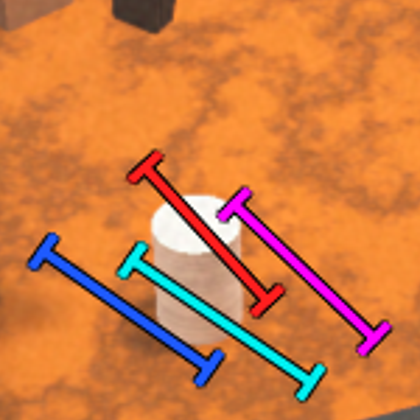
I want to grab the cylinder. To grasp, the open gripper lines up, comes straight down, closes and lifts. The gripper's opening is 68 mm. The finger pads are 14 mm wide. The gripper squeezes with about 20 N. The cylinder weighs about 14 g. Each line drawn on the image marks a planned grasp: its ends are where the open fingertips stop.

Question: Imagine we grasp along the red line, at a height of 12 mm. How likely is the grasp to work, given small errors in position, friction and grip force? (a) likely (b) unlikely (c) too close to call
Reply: b
